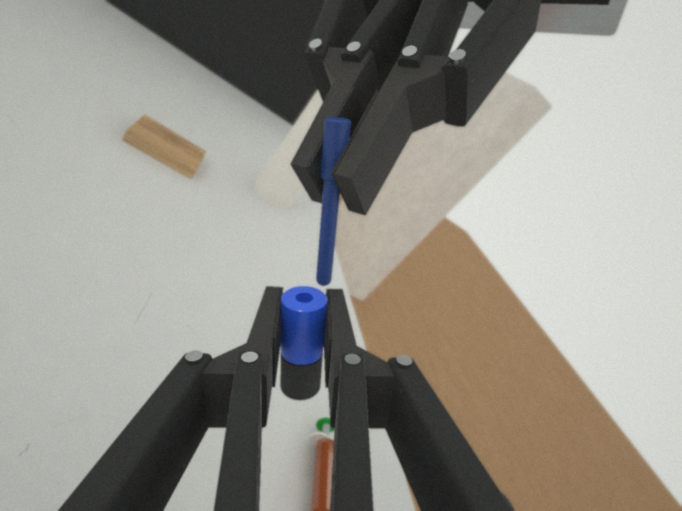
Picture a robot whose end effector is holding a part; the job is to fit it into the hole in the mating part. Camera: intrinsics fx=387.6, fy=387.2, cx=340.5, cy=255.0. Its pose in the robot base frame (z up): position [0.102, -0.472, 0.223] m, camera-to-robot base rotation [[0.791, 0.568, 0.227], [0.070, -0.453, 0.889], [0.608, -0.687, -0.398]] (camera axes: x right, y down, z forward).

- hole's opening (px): [304, 297]
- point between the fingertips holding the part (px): [329, 190]
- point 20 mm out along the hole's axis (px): [306, 248]
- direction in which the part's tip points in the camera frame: [-0.10, 0.89, 0.44]
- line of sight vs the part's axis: 59 degrees
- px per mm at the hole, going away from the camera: 1.5
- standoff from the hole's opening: 7.0 mm
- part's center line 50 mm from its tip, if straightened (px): [333, 141]
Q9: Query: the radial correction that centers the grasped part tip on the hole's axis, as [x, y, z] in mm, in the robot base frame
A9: [-5.6, 1.0, -3.6]
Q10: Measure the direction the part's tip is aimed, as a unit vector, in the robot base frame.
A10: [0.53, -0.02, -0.85]
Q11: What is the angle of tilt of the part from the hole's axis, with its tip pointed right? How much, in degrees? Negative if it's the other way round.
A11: -1
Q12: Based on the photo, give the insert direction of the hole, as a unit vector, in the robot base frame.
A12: [0.54, 0.00, -0.84]
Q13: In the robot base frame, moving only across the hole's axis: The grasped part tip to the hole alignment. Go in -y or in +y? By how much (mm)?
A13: +y, 1.0 mm
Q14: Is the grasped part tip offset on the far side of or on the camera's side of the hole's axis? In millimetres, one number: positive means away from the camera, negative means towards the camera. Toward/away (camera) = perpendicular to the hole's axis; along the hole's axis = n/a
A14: -1.7
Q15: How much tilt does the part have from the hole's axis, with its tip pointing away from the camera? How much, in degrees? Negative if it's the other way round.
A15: -1
